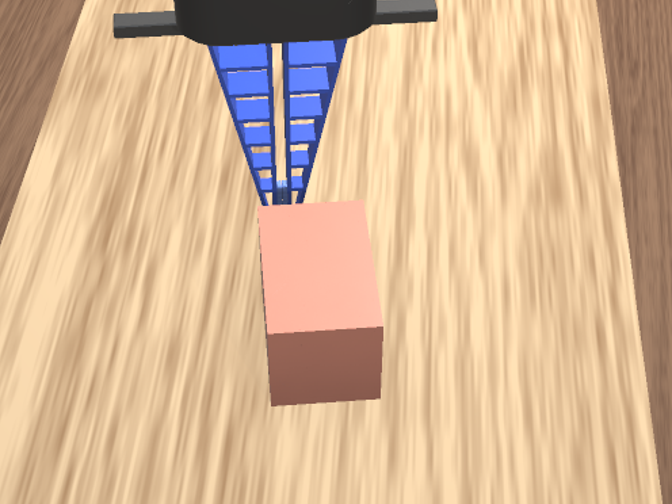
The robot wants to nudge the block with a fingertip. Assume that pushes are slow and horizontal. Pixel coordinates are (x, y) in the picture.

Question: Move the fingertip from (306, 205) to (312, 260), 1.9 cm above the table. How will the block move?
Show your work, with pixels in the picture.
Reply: In the picture, it goes mostly down.
The center of mass is at (318, 301). Projected to the push's height, it's at (318, 307).
The push's line passes through the center of mass.
Pushing down, through the center of mass, slides it with almost no turn.
Answer: It slides along with almost no turn.
